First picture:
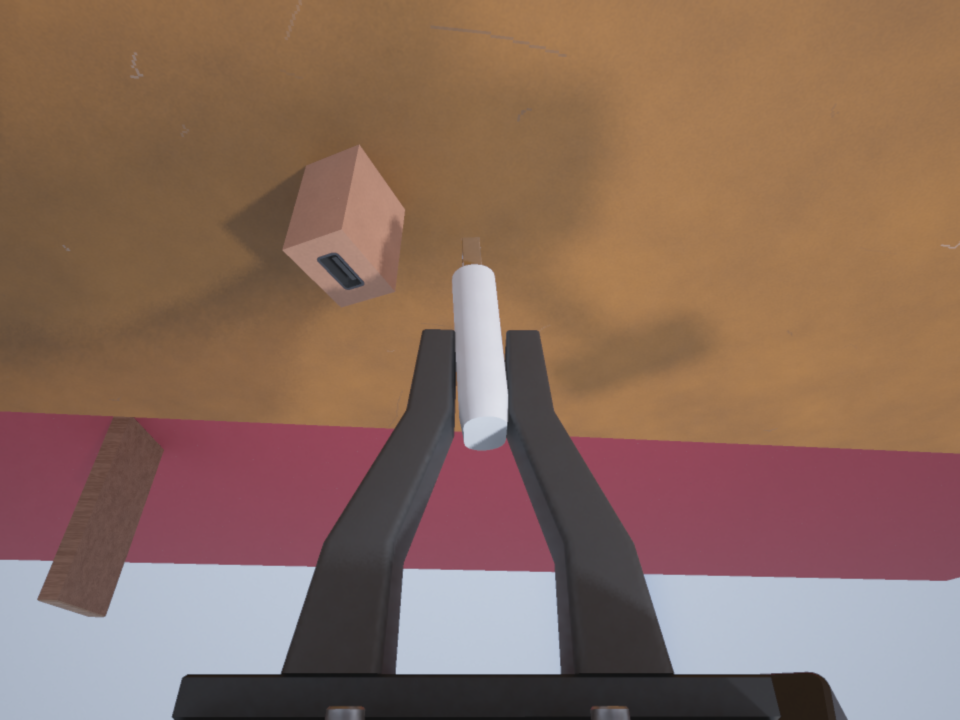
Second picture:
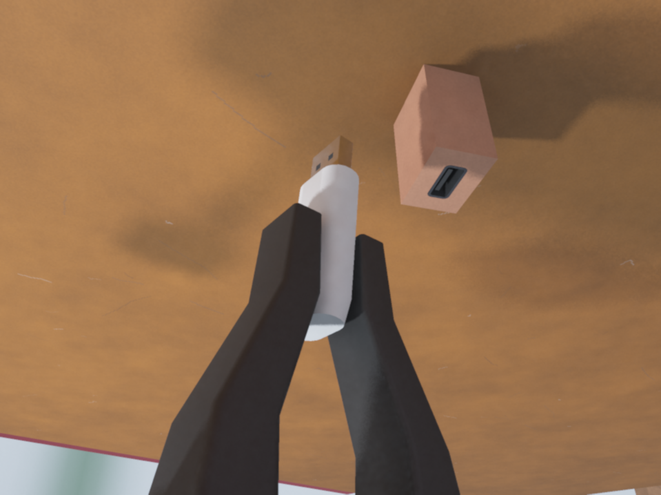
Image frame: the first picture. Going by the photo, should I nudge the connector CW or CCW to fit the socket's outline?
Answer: Nudge it 24° CCW.
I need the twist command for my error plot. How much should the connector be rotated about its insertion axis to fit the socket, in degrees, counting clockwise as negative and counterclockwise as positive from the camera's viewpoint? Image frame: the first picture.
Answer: 24°
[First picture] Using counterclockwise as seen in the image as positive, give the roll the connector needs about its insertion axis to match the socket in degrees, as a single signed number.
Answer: 24
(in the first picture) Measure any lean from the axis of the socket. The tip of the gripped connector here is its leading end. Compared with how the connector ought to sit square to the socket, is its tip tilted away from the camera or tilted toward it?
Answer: Away from the camera
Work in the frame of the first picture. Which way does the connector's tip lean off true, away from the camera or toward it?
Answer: Away
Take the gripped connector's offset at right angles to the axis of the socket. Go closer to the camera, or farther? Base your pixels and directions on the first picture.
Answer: Farther.
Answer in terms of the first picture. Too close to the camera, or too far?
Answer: Too close.
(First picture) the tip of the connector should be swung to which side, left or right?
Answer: right
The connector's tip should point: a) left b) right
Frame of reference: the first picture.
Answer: b
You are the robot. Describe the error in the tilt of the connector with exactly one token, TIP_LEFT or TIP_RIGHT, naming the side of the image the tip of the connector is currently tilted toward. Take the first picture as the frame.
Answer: TIP_LEFT
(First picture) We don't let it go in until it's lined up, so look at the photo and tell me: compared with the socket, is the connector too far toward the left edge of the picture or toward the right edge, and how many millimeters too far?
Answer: Toward the right edge, 33 mm
